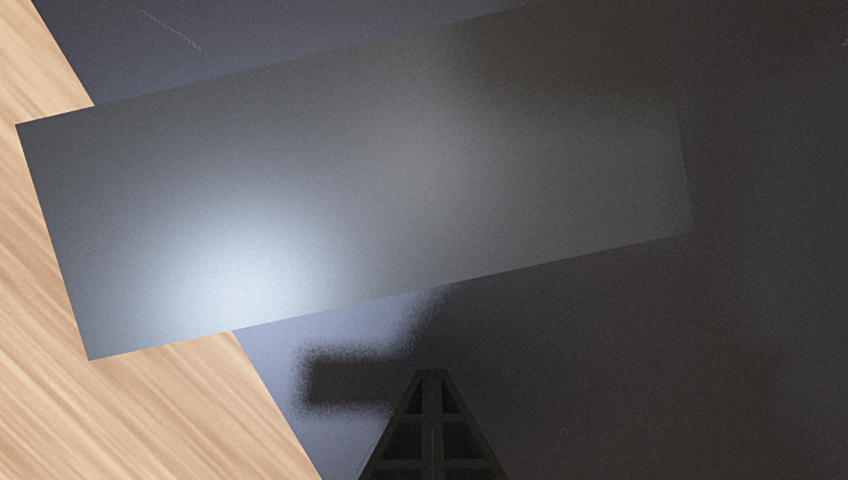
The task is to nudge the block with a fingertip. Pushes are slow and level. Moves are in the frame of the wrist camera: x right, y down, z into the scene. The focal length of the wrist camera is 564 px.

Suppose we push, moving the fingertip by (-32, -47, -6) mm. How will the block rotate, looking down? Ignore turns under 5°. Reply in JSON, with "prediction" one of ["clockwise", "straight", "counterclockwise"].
{"prediction": "clockwise"}
